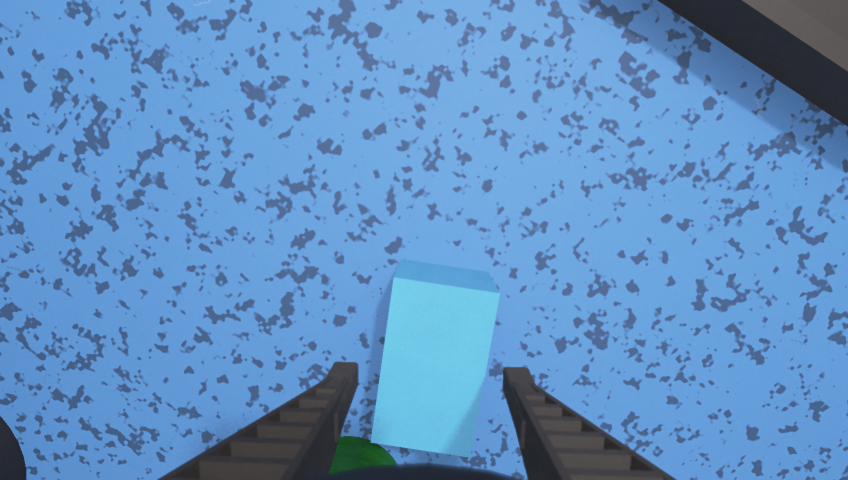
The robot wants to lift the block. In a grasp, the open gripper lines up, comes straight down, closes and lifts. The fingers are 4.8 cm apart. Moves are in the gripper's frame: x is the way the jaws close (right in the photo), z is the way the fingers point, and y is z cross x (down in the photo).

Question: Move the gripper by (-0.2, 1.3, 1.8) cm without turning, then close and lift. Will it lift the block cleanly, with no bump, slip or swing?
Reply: Yes.

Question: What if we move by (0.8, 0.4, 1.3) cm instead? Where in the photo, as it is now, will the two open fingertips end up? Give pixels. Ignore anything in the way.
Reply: (387, 367) and (519, 371)

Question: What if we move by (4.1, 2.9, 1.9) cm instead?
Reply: (472, 425) and (597, 430)
